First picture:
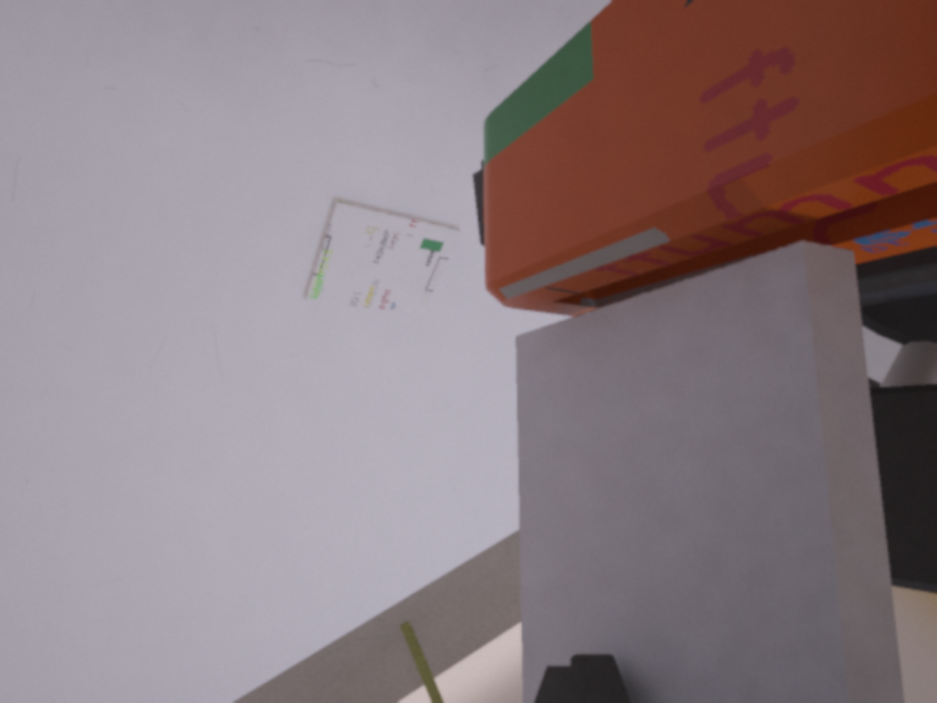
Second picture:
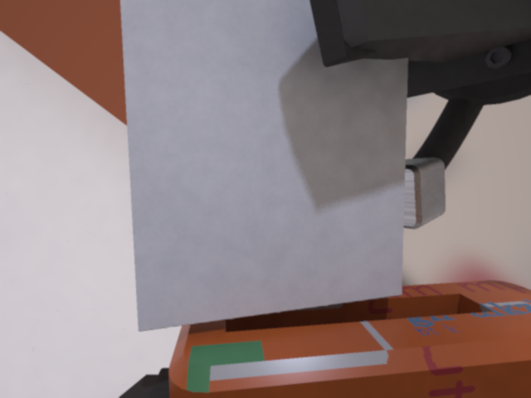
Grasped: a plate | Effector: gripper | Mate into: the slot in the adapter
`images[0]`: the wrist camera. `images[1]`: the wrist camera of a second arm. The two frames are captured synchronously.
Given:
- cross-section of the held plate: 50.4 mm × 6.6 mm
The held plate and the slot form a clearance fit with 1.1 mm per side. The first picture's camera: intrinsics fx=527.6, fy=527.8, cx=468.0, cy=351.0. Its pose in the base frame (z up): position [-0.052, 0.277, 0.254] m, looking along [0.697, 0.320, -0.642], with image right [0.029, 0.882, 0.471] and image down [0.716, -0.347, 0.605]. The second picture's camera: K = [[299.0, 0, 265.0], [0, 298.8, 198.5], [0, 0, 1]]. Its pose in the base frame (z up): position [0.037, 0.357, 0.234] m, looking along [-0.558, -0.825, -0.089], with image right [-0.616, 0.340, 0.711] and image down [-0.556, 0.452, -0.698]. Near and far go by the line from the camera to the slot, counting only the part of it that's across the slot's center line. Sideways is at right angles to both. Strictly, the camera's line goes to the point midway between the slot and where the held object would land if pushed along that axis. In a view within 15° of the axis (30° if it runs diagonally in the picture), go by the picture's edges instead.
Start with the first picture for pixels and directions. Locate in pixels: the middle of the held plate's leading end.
(630, 306)
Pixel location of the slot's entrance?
(746, 255)
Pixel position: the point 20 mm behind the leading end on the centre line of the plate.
(638, 464)
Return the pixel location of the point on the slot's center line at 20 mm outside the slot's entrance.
(763, 449)
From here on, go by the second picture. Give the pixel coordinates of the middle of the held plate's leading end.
(279, 304)
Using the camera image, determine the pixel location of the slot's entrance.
(356, 310)
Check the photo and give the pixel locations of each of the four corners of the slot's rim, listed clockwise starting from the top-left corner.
(225, 309), (459, 293), (493, 311), (224, 332)
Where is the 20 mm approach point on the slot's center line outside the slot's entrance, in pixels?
(358, 211)
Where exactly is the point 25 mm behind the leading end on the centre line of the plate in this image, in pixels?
(278, 175)
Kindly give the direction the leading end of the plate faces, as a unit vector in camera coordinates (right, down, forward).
[0.01, 1.00, 0.09]
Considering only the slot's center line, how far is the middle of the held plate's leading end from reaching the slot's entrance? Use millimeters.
2.3 mm
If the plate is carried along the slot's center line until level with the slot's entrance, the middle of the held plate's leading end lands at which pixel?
(280, 315)
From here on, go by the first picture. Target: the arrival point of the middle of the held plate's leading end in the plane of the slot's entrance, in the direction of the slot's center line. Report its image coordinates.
(629, 288)
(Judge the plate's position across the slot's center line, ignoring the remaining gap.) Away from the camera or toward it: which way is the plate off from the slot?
away
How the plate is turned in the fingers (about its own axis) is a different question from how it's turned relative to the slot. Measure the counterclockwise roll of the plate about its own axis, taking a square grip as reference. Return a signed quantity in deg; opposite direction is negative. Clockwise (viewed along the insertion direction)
-23
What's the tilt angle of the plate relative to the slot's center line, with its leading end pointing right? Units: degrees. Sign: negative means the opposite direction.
0
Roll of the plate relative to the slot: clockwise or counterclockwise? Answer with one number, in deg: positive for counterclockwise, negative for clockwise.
8
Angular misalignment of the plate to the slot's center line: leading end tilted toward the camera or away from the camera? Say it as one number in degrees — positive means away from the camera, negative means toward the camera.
0
